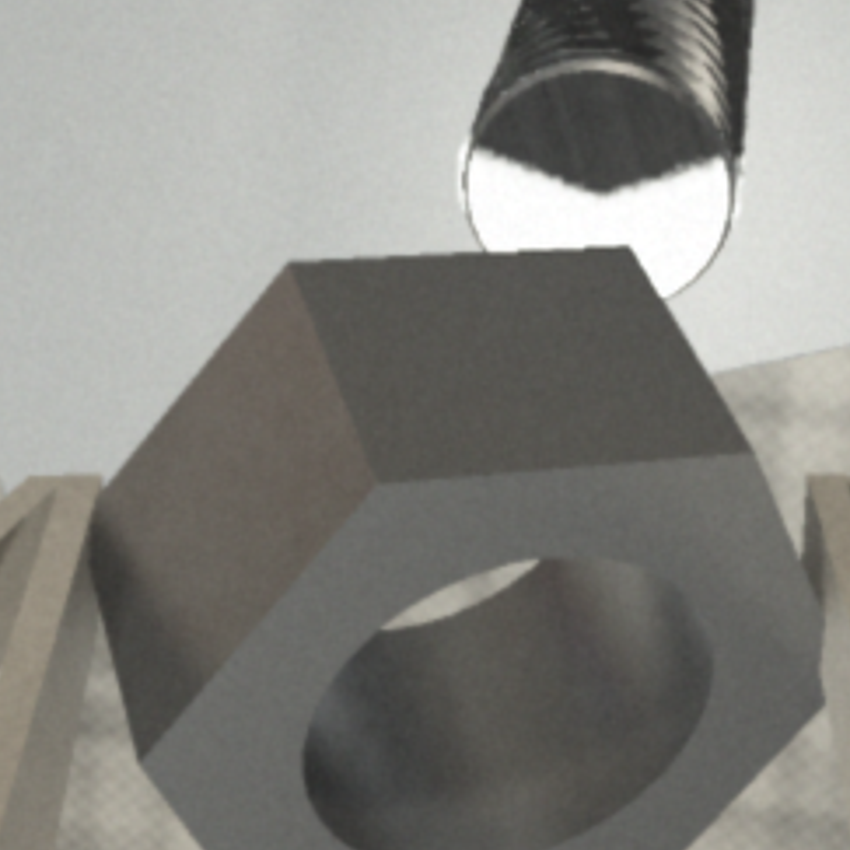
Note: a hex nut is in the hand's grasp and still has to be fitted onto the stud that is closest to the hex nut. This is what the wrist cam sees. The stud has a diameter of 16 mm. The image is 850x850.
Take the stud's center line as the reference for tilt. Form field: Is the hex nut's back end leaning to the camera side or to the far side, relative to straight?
The back end leans 8° to the far side.
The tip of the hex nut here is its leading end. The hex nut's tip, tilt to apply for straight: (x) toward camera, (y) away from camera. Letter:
y
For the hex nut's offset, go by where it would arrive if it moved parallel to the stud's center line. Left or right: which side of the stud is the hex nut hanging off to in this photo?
left
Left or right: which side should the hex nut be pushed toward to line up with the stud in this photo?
right
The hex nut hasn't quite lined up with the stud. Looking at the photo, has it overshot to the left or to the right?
It has overshot to the left.
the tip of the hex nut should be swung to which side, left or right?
right
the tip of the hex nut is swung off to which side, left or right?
left
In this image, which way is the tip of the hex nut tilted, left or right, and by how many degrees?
Left, 28 degrees
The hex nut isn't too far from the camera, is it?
Yes, it is.
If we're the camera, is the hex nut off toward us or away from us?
away from us
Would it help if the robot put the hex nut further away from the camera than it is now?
No
